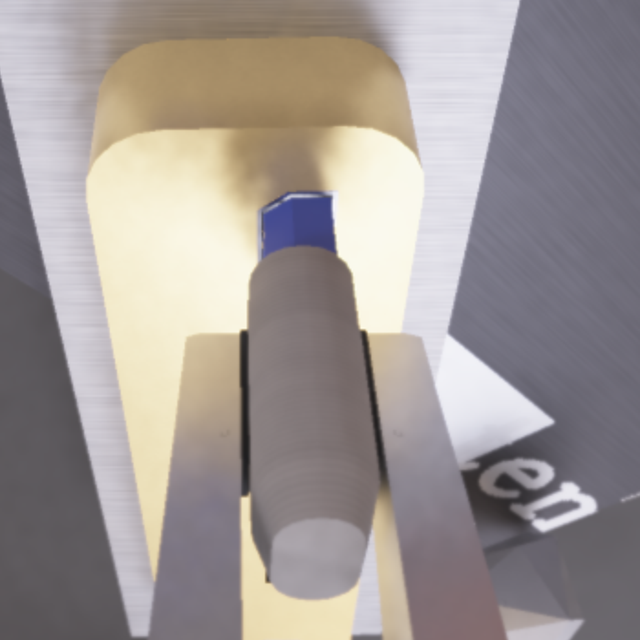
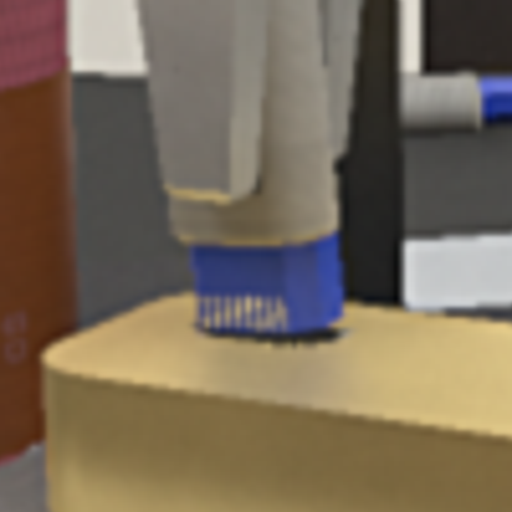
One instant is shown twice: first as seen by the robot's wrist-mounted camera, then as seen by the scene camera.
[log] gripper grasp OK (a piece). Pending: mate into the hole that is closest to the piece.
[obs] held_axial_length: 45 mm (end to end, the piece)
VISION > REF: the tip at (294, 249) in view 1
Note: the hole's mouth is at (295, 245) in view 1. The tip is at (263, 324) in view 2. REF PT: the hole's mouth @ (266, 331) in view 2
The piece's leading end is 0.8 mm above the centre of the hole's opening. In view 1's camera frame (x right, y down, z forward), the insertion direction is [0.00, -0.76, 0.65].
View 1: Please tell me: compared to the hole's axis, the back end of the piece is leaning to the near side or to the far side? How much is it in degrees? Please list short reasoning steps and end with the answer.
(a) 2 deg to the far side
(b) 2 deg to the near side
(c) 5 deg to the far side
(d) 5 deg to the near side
Tip at (294, 249)
30 mm back along its center line: (308, 437)
If it were straight, that would be at (306, 451)
The difference has a component of 13.1 px to the near side
At about 5.35 px/mm, that's 13.1 / 5.35 = 2.4 mm
Its back end leans asin(2.4 / 30) = 5° that way, so its tip points to the far side
Answer: d

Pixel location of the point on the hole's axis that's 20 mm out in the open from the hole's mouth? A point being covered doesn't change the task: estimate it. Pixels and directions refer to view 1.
(303, 372)

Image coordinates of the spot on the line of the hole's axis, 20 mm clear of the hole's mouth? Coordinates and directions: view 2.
(262, 159)

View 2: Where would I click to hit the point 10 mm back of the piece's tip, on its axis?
(255, 238)

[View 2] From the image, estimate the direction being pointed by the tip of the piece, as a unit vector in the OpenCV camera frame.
[0.11, 0.99, 0.12]

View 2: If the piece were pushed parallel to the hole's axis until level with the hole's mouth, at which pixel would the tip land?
(264, 331)

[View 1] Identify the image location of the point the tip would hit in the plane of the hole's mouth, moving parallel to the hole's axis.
(294, 244)

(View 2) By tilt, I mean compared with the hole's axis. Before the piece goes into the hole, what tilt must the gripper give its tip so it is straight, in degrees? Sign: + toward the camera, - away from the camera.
-2°
